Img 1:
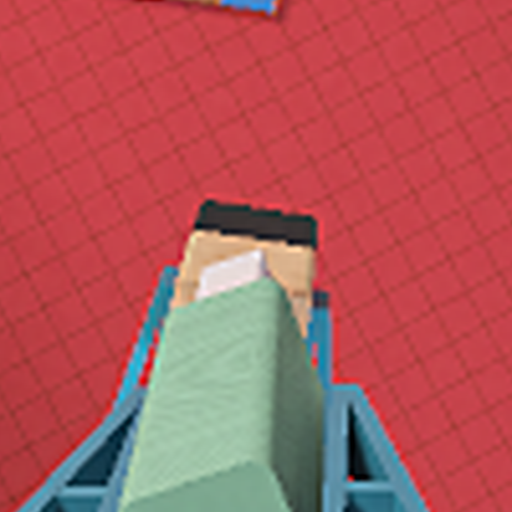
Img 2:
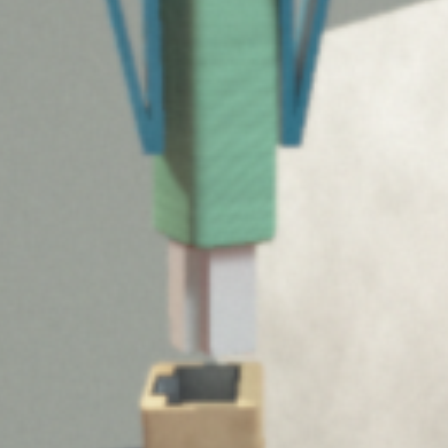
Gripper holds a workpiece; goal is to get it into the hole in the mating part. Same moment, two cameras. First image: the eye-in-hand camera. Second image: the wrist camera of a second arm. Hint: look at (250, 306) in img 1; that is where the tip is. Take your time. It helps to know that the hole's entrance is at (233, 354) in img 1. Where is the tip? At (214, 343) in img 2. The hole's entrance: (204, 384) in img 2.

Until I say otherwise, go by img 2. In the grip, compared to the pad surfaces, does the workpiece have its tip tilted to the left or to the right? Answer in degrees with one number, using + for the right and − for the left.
-2
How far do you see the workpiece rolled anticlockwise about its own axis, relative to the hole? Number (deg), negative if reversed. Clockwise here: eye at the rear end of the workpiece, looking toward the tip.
+29
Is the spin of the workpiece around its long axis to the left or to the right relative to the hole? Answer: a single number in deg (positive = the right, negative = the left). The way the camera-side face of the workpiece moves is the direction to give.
+29
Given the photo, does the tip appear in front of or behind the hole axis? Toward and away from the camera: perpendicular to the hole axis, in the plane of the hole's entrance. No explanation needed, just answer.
Behind
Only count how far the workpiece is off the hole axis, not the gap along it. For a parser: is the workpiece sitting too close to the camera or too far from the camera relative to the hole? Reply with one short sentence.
It is too far from the camera.
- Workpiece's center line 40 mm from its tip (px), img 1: (233, 471)
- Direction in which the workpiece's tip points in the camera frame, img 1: [-0.06, -0.20, 0.98]
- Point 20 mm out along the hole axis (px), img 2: (198, 235)
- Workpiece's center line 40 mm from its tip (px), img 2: (213, 45)
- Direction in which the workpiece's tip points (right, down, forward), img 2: [-0.01, 0.98, 0.22]
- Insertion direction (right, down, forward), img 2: [0.01, 0.97, 0.25]
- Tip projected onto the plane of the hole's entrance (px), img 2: (215, 364)
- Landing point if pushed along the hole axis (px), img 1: (252, 296)
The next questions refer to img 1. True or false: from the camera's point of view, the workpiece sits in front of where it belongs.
True
